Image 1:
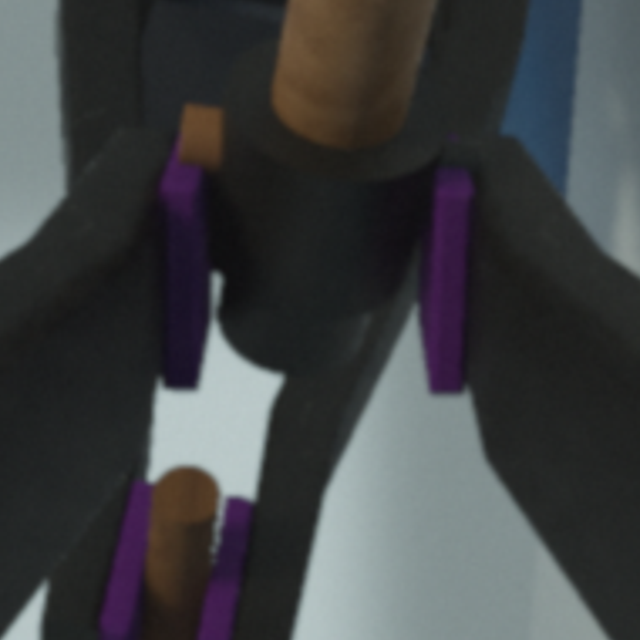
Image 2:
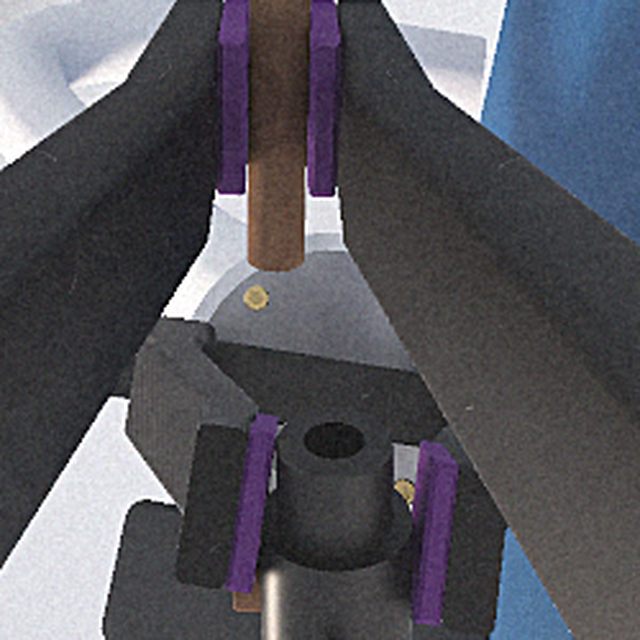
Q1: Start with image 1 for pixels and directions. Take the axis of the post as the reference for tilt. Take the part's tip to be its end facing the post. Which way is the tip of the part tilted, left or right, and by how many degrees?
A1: Left, 2 degrees

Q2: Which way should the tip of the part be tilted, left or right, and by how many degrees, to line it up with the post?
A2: Right, 2 degrees

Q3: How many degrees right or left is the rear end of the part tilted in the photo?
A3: 2° right.

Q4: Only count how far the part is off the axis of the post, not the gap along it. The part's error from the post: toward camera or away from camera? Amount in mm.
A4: Away from camera, 5 mm.

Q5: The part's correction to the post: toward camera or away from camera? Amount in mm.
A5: Toward camera, 5 mm.

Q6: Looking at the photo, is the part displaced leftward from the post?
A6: No

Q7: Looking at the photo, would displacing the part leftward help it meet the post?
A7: Yes
